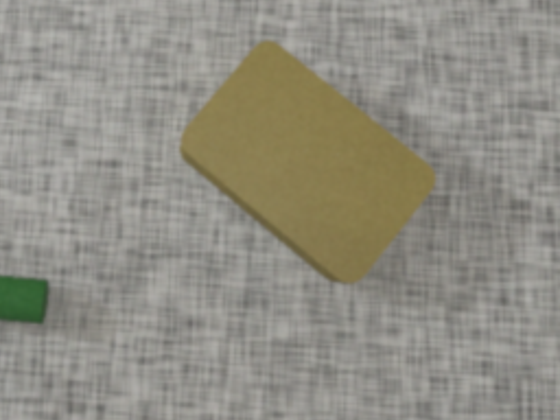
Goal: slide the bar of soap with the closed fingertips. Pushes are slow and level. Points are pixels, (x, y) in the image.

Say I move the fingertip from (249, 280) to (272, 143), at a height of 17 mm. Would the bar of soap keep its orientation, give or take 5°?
No
